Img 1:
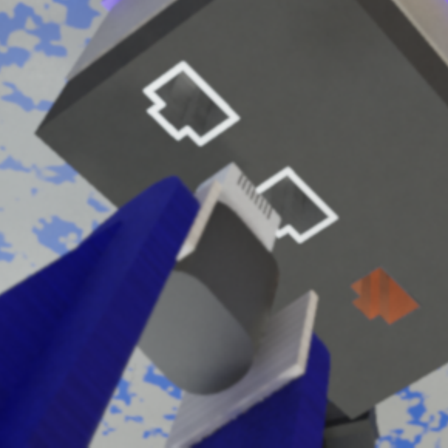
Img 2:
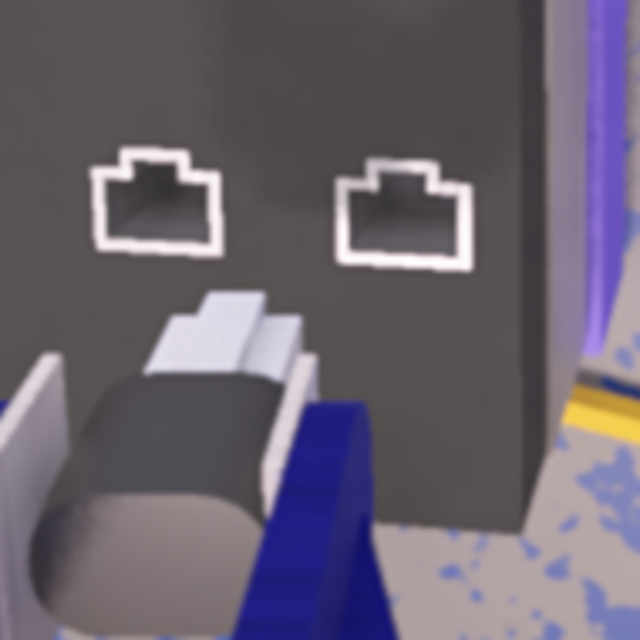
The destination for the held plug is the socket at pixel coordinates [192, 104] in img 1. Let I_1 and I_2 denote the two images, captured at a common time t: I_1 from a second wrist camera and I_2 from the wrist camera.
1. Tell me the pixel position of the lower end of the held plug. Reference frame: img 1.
(240, 201)
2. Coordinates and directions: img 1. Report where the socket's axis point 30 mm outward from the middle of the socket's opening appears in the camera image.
(150, 216)
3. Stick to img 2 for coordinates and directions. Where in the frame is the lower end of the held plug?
(239, 347)
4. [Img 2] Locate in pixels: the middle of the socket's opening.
(403, 223)
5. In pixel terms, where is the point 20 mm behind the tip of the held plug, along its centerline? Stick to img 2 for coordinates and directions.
(190, 468)
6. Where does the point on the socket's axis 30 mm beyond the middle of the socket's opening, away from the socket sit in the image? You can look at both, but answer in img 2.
(316, 340)
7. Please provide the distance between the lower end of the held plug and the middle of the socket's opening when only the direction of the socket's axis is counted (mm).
20.3
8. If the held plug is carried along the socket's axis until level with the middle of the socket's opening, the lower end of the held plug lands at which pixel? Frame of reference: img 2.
(307, 268)
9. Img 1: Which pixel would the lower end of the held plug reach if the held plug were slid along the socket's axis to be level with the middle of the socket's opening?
(257, 128)
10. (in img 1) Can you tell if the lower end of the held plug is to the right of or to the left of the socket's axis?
right
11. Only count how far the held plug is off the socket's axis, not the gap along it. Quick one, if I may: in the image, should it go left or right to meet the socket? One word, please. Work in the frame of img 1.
left
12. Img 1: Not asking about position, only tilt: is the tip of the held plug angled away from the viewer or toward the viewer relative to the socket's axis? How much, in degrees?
8° away
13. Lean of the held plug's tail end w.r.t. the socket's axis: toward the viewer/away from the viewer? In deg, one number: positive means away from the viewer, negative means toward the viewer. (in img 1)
-8
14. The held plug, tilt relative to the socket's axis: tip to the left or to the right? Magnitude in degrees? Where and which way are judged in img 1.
5° right
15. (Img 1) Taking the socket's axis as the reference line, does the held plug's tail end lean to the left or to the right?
left
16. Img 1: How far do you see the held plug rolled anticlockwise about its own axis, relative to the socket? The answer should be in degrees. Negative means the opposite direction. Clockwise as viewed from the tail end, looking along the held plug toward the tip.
0
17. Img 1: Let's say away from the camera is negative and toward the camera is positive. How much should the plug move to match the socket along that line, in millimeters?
+1.4 mm
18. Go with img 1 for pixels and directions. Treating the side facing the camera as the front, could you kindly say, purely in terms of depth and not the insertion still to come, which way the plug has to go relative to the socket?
Toward the front
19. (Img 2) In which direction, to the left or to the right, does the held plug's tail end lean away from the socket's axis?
right
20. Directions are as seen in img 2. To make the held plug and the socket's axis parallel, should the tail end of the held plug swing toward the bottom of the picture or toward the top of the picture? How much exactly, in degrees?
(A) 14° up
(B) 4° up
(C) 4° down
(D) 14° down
B
